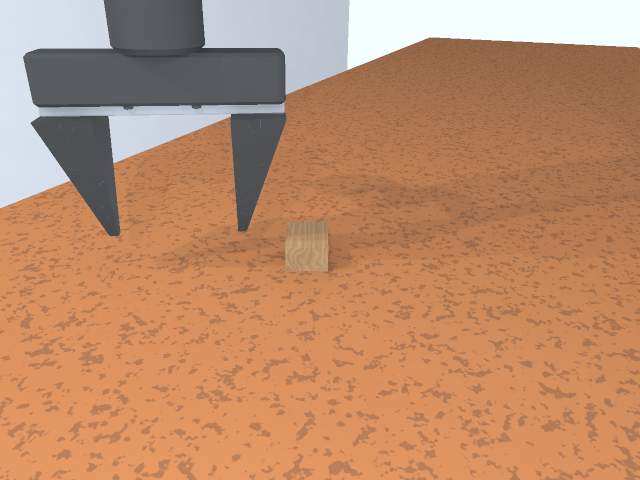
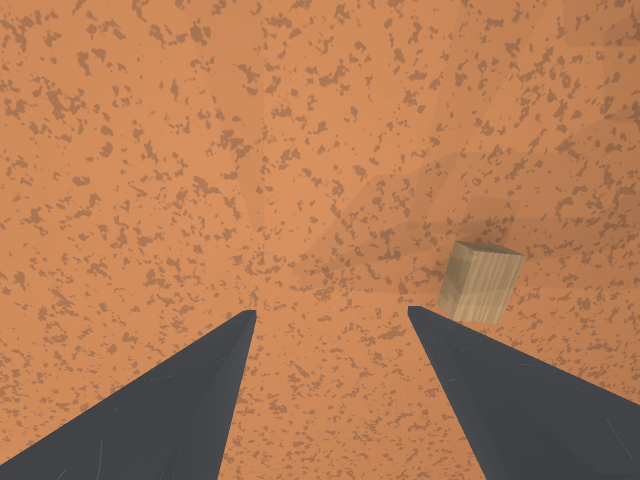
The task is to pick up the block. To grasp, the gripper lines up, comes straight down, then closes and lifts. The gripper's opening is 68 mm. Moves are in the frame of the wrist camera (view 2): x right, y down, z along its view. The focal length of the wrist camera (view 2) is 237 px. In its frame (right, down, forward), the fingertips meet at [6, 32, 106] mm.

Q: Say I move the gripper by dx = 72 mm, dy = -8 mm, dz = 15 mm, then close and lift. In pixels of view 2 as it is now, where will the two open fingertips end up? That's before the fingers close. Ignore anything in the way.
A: [407, 289] and [536, 286]

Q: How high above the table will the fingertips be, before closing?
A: 9 mm

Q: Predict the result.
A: It's held firmly, and lifts cleanly.
